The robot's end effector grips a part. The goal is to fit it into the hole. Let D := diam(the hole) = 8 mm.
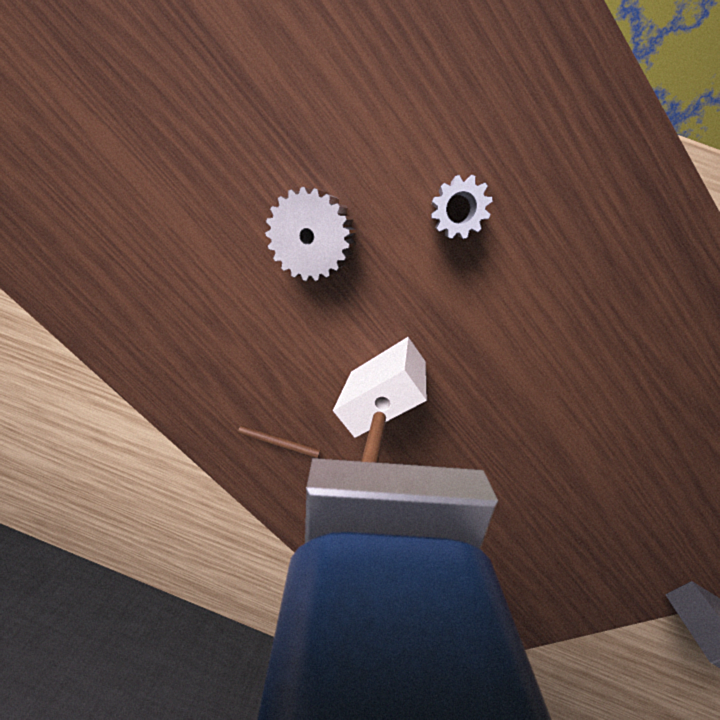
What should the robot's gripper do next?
It's lined up and straight, so slide it straight in.
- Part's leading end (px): [379, 417]
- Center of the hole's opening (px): [382, 403]
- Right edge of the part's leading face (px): [386, 418]
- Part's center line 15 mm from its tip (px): [375, 436]
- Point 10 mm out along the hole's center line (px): [380, 414]
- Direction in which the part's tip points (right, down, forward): [0.17, -0.39, 0.91]
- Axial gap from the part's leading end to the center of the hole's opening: 13 mm
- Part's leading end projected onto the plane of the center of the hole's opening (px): [382, 403]
